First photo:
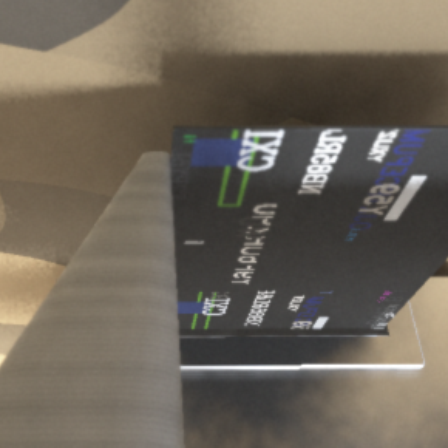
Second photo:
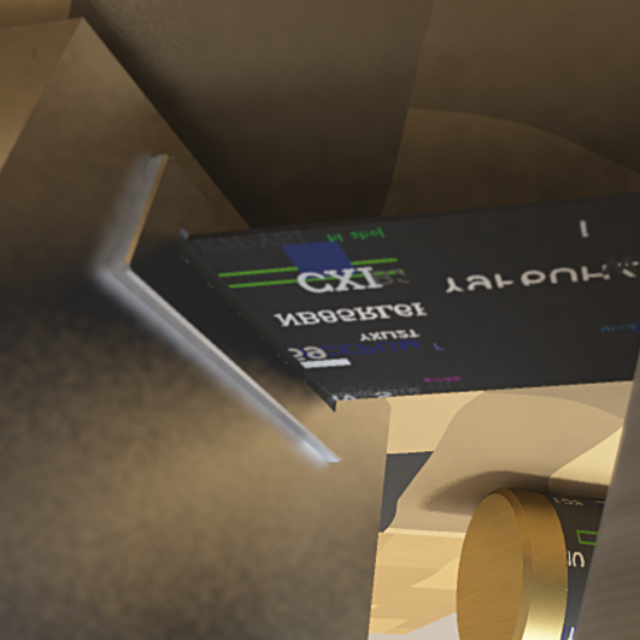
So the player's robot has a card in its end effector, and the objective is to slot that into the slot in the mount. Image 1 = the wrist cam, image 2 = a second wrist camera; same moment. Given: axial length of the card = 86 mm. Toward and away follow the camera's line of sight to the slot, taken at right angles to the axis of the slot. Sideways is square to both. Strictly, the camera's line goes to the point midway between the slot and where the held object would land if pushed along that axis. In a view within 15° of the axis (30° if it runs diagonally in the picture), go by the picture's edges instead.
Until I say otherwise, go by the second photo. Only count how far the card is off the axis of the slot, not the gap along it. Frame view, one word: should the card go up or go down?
down
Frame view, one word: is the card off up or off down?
up
